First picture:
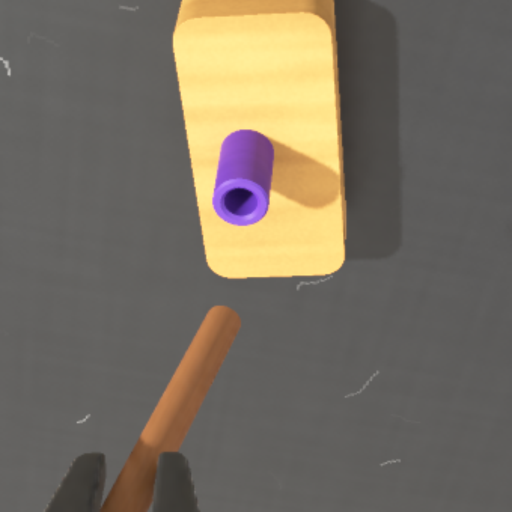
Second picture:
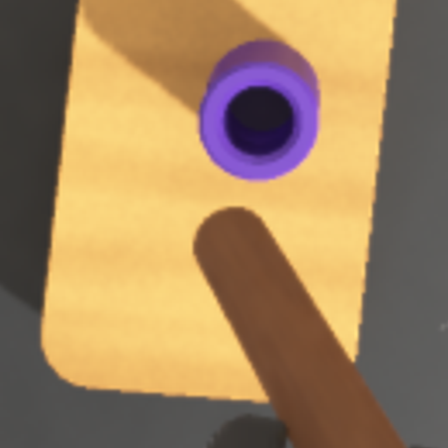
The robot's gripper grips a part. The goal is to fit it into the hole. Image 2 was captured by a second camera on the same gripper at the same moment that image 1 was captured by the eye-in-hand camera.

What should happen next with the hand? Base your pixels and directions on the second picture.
Swing the part's rear end 11° left and 6° toward the top of the picture, pivoting on its tip. Move the part 0.9 mm right and 3.2 mm toward the top of the picture. Then guide it straight in.
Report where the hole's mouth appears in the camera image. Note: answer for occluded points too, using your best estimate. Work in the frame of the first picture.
[240, 204]
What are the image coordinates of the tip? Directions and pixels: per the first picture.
[224, 320]
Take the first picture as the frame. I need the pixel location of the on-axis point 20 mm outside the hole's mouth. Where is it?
[230, 282]
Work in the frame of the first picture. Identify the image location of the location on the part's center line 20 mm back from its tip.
[176, 410]
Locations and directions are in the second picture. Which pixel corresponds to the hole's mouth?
[258, 121]
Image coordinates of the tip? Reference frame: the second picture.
[231, 243]
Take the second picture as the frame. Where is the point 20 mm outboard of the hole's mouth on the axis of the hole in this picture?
[251, 163]
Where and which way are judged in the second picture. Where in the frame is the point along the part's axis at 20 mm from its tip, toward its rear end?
[289, 344]
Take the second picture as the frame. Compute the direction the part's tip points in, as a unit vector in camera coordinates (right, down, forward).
[-0.33, -0.12, 0.94]
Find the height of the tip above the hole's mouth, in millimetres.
32.6
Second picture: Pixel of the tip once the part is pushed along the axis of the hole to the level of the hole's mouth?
[246, 164]
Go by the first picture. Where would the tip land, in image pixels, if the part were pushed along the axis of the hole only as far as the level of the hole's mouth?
[241, 186]
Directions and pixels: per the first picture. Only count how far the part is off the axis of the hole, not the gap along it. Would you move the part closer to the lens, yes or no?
No
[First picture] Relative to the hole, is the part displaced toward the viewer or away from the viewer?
Toward the viewer
